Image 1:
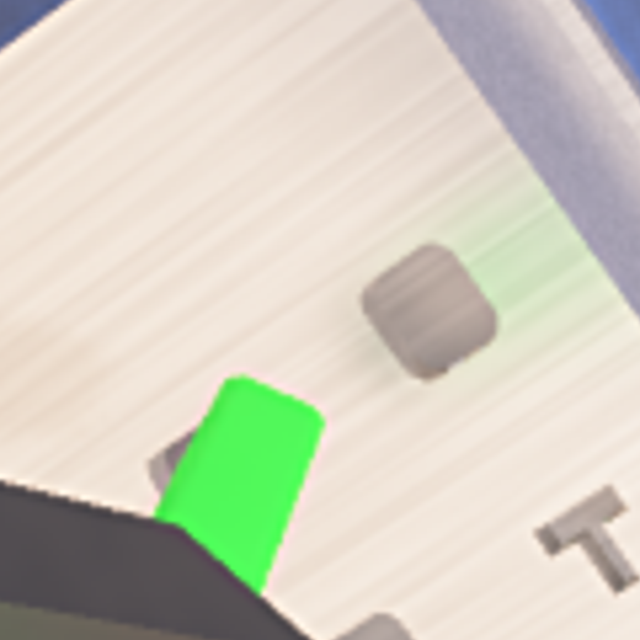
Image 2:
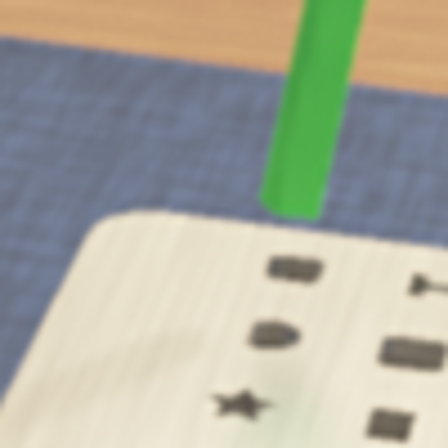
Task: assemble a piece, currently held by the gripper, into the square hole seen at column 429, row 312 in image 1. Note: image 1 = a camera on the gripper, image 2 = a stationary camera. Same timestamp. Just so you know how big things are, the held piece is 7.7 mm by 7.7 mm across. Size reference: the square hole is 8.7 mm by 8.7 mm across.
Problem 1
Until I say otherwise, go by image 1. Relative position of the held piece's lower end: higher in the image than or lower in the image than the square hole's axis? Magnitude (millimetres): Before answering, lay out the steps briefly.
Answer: Tip at [259, 438], square hole at [429, 312]
Gap along the axis ≈ 15.0 mm
Pushed straight in, it lands at [328, 383]
Its miss has a component of 73.8 px down in the image
Scale that way ≈ 13.06 px/mm
Offset = 73.8 / 13.06 = 5.7 mm
Answer: 5.7 mm lower
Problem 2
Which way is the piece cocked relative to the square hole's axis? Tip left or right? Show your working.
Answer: Tip at [259, 438]
20 mm back along its center line: [219, 526]
If it were straight, that would be at [150, 524]
The difference has a component of 65.3 px right
At about 15.11 px/mm, that's 65.3 / 15.11 = 4.3 mm
Its rear end leans asin(4.3 / 20) = 12° that way, so its tip points left
Answer: left
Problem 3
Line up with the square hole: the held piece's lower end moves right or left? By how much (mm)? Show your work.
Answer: Tip at [259, 438], square hole at [429, 312]
Gap along the axis ≈ 15.0 mm
Pushed straight in, it lands at [328, 383]
Its miss has a component of 107.6 px left
Scale that way ≈ 12.97 px/mm
Offset = 107.6 / 12.97 = 8.3 mm
Answer: 8.3 mm right
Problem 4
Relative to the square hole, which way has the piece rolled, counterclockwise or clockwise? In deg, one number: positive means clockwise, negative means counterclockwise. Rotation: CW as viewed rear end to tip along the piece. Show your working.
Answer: Across its tip, its midline runs from [207, 414] to [310, 461]
Matched to the square hole, that would run from [223, 395] to [293, 480]
So it's rolled about 28° counterclockwise
Answer: -28
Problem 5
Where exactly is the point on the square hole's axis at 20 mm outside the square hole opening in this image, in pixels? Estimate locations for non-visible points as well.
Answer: [344, 381]
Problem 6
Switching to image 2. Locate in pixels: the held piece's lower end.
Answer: [289, 208]
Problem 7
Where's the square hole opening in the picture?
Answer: [294, 268]
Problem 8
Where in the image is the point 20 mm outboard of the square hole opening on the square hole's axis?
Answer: [301, 150]
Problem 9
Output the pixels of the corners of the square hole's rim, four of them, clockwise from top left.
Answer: [271, 252], [327, 260], [317, 285], [261, 277]
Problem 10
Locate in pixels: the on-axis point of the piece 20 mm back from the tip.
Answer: [317, 80]
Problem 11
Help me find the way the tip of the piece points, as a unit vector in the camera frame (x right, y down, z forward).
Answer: [-0.22, 0.91, 0.34]
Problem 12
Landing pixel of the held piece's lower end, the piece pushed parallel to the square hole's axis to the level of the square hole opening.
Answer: [283, 298]
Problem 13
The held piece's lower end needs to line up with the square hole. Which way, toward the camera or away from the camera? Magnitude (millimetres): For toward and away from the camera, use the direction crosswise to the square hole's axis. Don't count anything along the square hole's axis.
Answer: 9.9 mm away
